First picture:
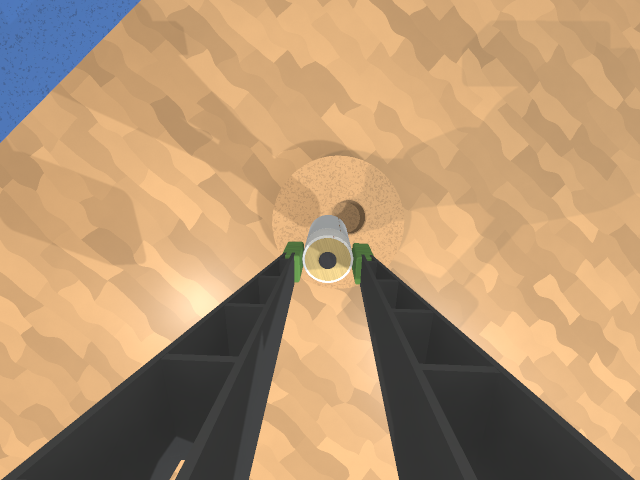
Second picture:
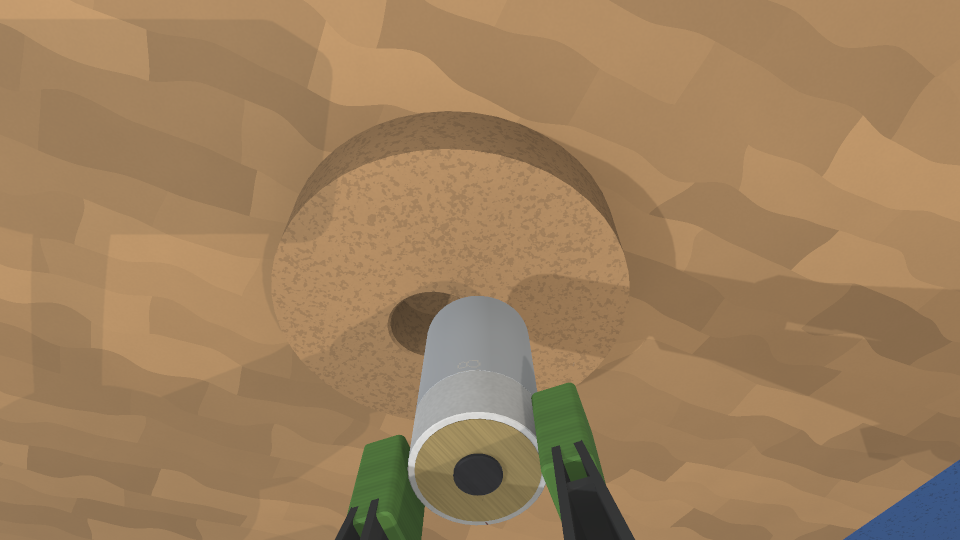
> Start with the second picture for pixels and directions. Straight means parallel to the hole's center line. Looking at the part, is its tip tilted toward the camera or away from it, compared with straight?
away
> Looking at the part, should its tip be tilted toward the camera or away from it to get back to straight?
toward
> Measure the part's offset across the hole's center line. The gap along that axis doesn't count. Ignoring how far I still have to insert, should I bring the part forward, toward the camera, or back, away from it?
I should bring it back.
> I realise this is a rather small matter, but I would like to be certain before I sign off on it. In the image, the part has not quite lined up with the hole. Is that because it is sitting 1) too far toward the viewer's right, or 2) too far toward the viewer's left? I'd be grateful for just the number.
1
